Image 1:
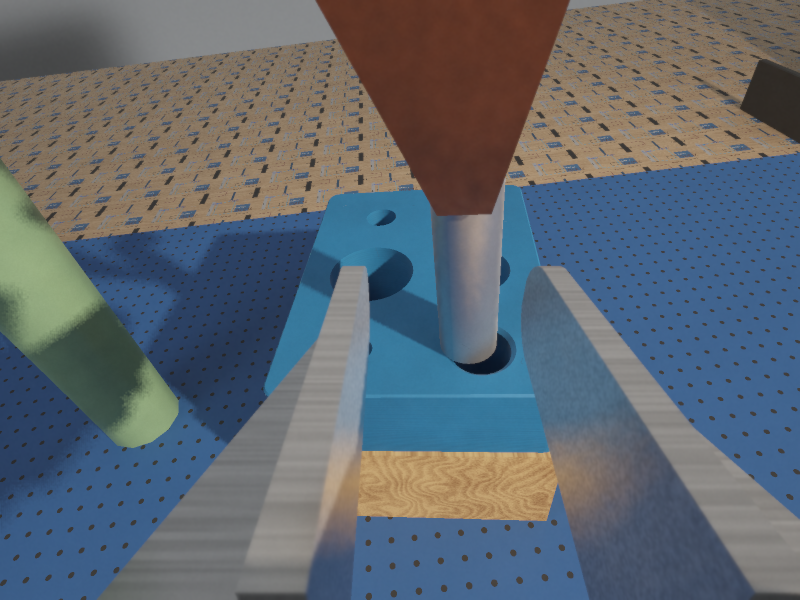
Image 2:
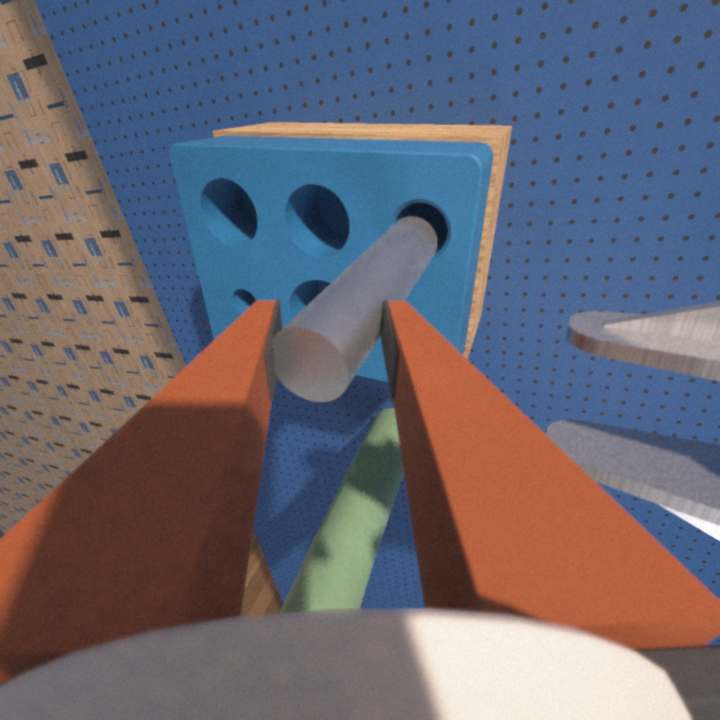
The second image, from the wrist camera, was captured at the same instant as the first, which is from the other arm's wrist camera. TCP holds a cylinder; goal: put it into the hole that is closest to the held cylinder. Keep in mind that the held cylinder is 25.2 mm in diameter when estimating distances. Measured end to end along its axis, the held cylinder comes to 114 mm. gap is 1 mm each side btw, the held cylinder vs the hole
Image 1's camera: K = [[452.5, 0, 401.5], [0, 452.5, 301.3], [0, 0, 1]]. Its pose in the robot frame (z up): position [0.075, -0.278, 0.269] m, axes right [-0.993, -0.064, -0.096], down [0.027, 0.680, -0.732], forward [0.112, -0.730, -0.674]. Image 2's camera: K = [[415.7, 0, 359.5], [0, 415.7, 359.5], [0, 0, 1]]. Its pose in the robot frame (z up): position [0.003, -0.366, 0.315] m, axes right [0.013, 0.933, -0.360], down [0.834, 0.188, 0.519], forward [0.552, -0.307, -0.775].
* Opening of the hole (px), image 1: [480, 347]
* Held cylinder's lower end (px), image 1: [468, 341]
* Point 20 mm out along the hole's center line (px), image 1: [481, 315]
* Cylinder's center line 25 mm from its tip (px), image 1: [467, 301]
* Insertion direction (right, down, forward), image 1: [0.10, 0.73, 0.67]
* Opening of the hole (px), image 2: [419, 232]
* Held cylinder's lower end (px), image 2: [412, 242]
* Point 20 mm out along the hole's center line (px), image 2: [408, 244]
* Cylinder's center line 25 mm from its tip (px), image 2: [397, 259]
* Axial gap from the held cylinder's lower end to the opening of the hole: 0 mm
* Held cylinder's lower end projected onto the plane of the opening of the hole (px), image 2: [412, 242]
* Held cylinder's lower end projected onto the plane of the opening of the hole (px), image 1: [468, 342]

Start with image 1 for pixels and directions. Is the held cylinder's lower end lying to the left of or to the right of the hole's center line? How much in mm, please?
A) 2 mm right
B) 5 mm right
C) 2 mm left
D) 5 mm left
D

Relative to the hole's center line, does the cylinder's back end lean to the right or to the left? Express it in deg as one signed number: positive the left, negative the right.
0

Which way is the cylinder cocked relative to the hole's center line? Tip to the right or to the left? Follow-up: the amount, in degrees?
0°

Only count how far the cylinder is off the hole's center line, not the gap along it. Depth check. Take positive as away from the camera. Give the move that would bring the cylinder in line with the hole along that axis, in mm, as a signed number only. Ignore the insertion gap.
-3

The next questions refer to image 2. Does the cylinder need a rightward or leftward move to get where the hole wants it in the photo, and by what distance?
Rightward, 3 mm
